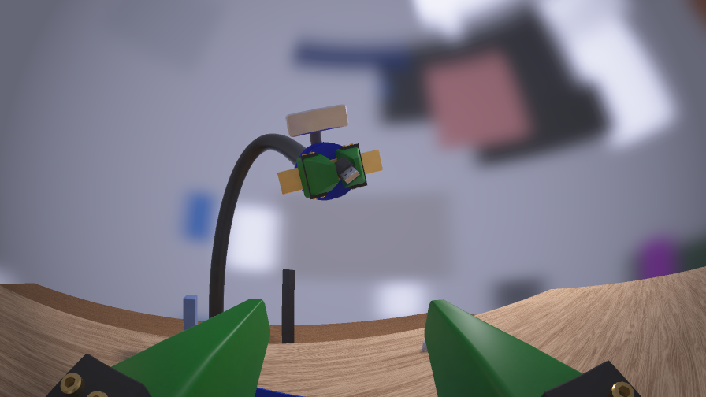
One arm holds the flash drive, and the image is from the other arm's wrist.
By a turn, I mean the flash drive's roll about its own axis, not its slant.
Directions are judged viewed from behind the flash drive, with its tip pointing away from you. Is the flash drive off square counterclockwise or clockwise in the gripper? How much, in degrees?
Clockwise, 25.8°
